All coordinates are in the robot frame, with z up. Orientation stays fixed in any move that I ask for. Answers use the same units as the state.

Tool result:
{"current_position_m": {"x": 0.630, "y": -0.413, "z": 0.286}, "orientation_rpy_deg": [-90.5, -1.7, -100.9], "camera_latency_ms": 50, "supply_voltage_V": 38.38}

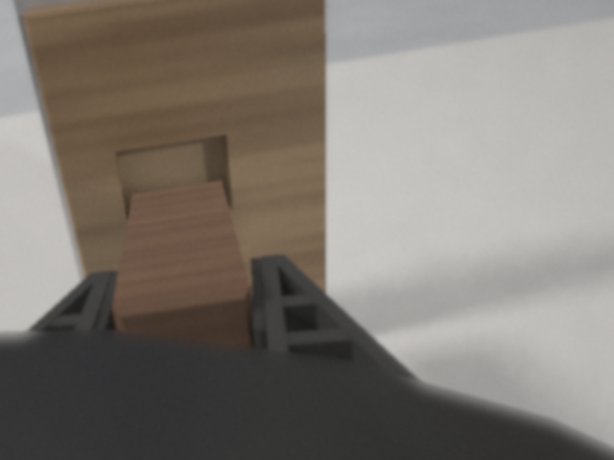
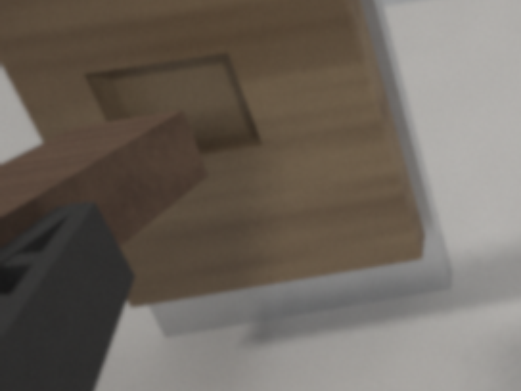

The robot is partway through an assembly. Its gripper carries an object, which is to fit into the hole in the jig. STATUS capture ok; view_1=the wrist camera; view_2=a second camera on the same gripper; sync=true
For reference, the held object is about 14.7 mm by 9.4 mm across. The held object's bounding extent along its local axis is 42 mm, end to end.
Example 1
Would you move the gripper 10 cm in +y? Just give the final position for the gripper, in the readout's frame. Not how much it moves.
{"x": 0.630, "y": -0.313, "z": 0.286}
